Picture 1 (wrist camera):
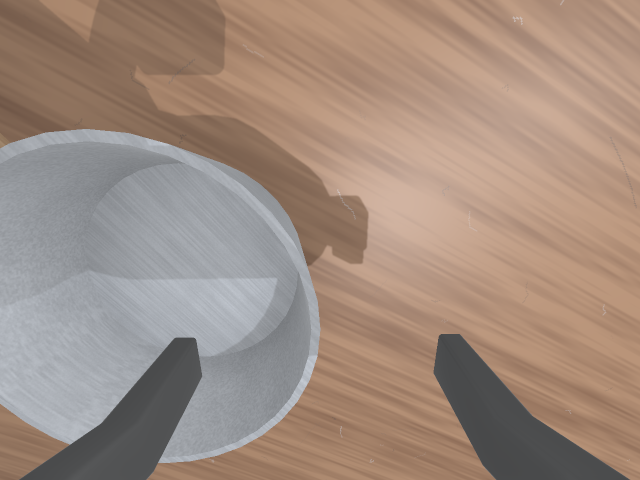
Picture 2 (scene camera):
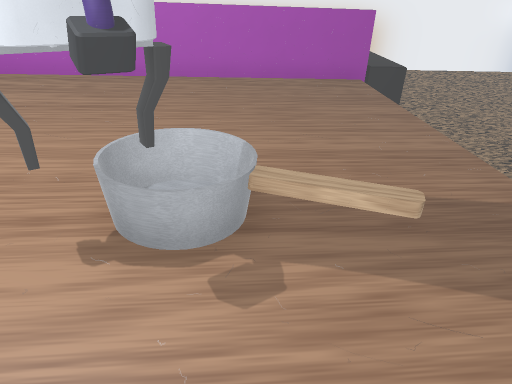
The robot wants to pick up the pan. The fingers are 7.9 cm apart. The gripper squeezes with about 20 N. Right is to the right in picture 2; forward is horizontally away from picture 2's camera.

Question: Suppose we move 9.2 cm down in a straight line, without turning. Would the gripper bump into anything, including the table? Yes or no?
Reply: Yes
